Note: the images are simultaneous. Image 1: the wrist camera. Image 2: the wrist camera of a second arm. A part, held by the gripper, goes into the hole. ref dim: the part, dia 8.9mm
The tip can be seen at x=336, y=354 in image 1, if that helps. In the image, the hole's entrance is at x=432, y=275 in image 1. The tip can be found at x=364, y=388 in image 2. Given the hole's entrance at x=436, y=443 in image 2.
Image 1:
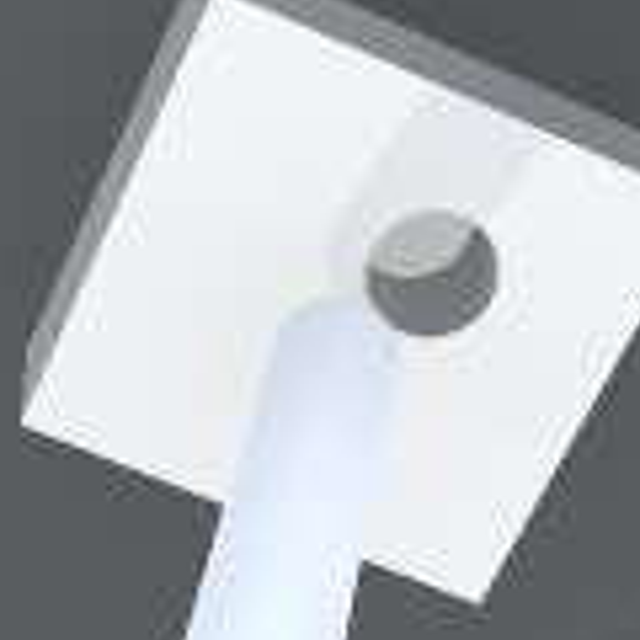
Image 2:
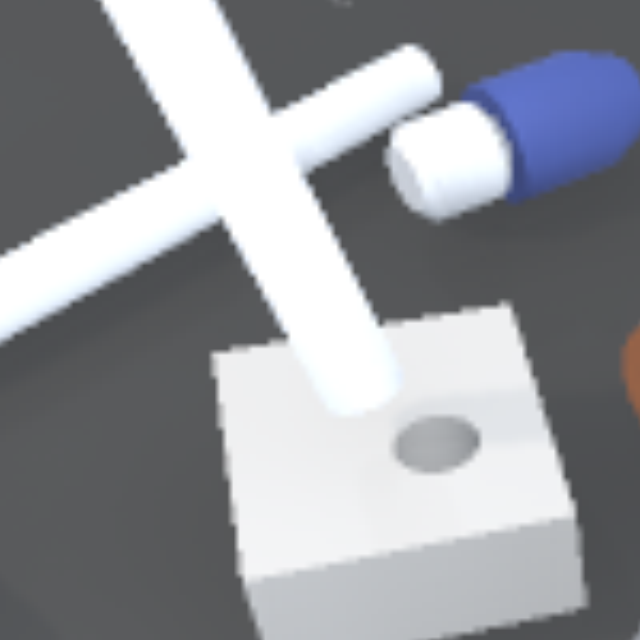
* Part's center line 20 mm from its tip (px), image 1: x=296, y=516
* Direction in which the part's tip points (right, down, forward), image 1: [0.20, -0.58, 0.79]
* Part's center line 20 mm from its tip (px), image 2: x=283, y=236
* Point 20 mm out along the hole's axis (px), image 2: x=409, y=300
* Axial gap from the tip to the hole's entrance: 5.5 mm
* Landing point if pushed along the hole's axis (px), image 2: x=372, y=425
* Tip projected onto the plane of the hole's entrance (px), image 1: x=329, y=326
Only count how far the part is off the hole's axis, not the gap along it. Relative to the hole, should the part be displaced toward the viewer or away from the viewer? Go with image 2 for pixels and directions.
Toward the viewer
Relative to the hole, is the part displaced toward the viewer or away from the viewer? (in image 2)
Away from the viewer
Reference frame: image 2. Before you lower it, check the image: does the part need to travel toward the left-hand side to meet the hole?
No
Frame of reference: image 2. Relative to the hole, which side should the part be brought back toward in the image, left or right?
Right
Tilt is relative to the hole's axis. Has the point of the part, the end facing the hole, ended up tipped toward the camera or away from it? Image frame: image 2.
Toward the camera
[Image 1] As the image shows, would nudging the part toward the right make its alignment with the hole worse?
No
